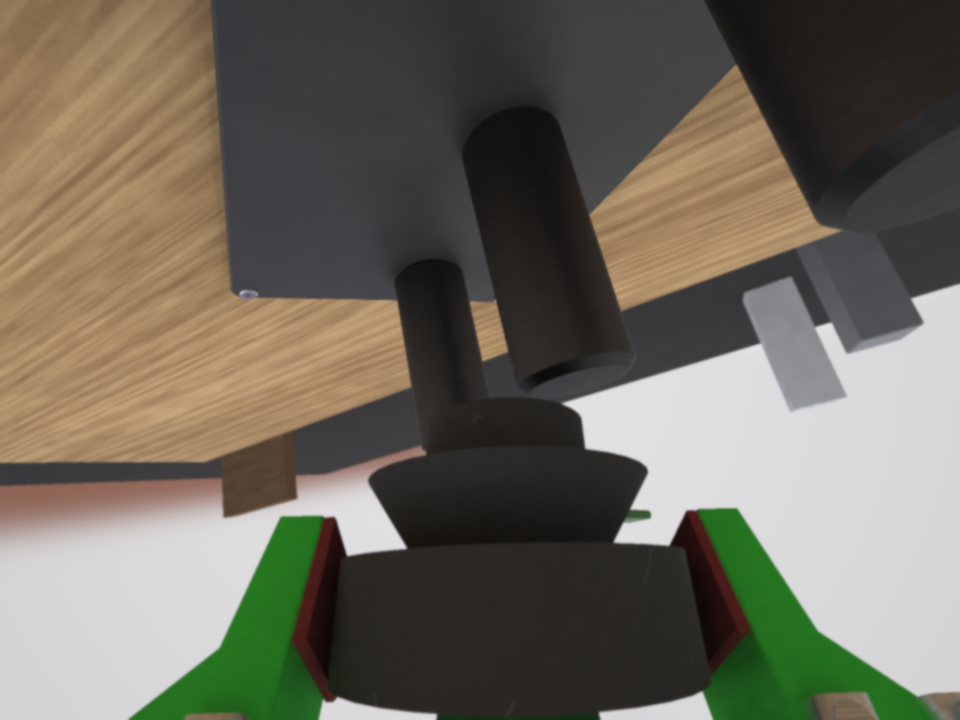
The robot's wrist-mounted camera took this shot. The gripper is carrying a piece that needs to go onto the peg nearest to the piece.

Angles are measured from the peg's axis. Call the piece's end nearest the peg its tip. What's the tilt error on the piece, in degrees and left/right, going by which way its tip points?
9° right

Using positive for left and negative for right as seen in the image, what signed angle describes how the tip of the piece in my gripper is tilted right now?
-9°

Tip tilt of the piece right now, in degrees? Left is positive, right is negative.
-9°

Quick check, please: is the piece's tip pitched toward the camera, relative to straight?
No

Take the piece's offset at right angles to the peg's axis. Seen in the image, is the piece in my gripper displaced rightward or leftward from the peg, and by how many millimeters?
Leftward, 16.9 mm

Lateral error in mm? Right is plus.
-16.9 mm

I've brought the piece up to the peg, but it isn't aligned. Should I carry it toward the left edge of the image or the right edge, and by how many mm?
The right edge, 16.9 mm

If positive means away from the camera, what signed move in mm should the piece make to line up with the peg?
+5.5 mm

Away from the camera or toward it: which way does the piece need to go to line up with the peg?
away
